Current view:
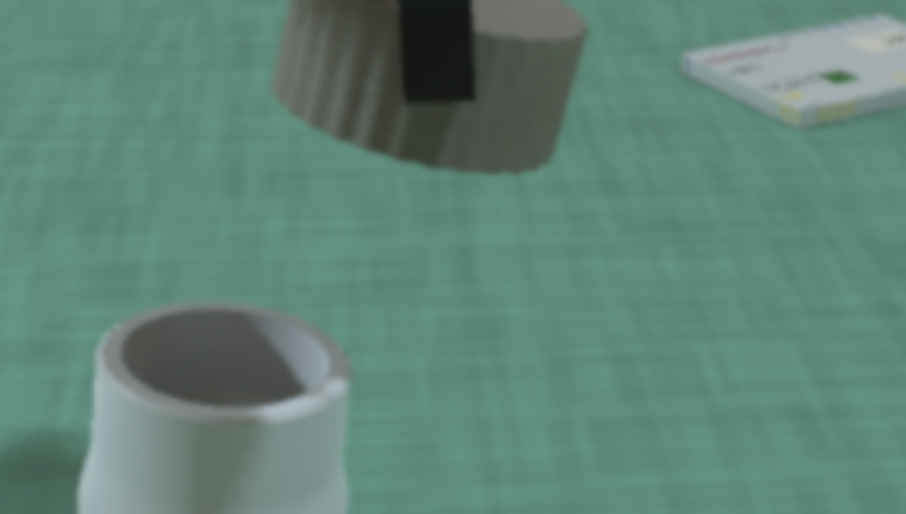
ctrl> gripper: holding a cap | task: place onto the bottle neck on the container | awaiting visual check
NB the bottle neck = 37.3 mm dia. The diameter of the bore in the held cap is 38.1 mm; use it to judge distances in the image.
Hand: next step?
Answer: Tilt the cap's tail end 7° left and 4° closer to the camera, pivoting on its leading end. Shift the cap 23.7 mm left and 8.8 mm closer to the camera. Then slide it straight on.
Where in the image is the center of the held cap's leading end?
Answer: (413, 118)
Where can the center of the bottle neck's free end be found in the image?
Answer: (225, 356)
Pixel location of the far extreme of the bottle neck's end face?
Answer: (235, 303)
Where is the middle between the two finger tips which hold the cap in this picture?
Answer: (436, 30)
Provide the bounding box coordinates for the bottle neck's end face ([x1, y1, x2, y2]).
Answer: [102, 301, 346, 416]
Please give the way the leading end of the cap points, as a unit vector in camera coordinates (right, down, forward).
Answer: [-0.26, 0.89, 0.38]
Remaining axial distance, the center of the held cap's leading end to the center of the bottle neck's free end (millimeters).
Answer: 37.0 mm
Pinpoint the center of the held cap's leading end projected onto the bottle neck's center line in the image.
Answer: (244, 122)
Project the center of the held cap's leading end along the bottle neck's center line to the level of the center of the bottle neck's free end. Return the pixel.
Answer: (386, 344)
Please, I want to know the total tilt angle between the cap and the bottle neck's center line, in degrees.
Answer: 8
